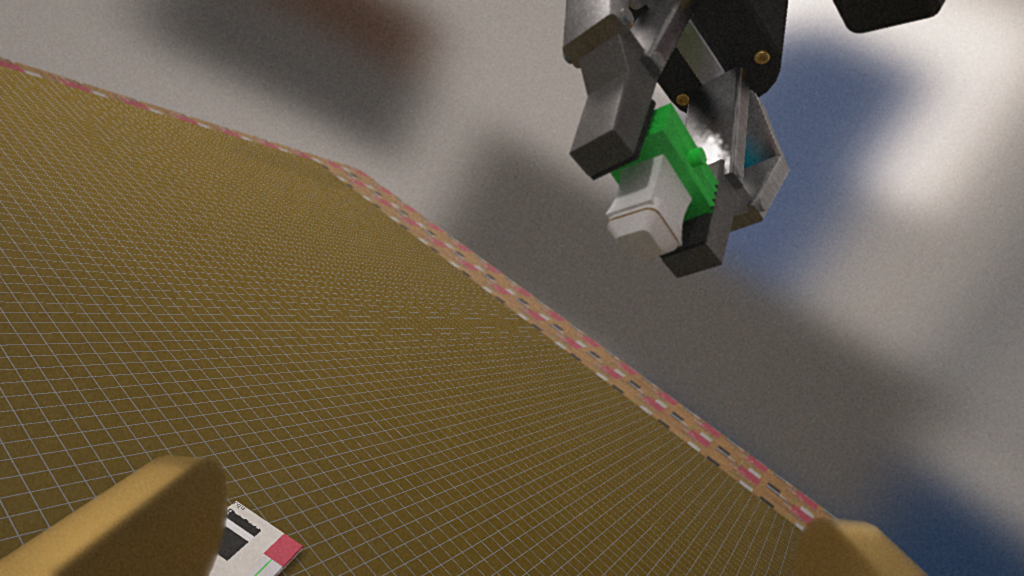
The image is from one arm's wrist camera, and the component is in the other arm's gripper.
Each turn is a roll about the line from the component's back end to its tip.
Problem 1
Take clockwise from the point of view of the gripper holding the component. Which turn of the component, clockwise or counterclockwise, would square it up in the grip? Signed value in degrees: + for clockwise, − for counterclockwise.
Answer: 5
